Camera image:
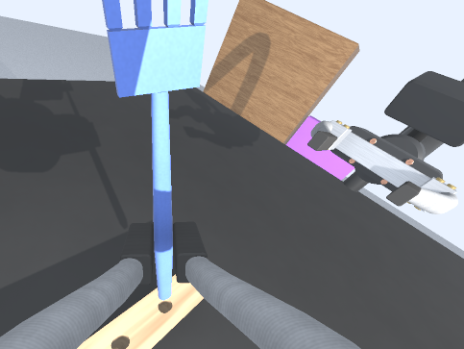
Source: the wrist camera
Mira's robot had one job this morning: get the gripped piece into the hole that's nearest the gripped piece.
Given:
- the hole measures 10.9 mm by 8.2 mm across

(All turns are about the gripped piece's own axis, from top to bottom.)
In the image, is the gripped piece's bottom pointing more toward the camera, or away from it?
Away

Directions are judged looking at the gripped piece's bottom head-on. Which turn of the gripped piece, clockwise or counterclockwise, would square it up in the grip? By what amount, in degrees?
19 deg counterclockwise
